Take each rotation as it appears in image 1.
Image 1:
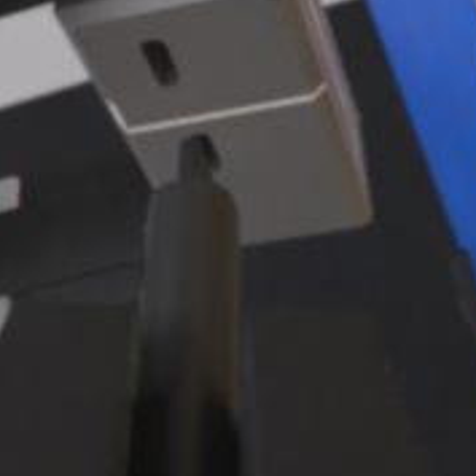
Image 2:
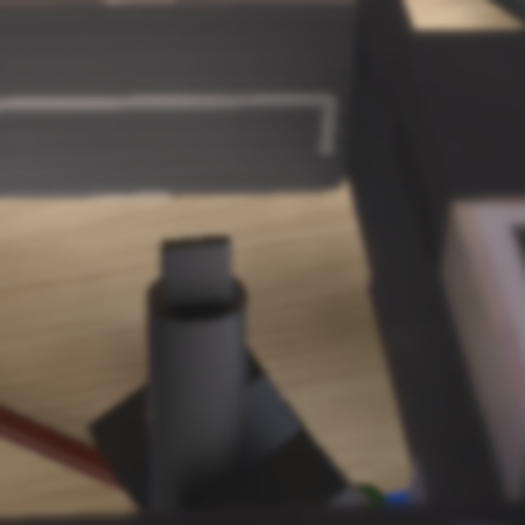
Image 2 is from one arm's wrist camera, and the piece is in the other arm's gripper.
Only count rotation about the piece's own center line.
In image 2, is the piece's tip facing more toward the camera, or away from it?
toward
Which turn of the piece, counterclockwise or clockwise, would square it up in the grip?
clockwise
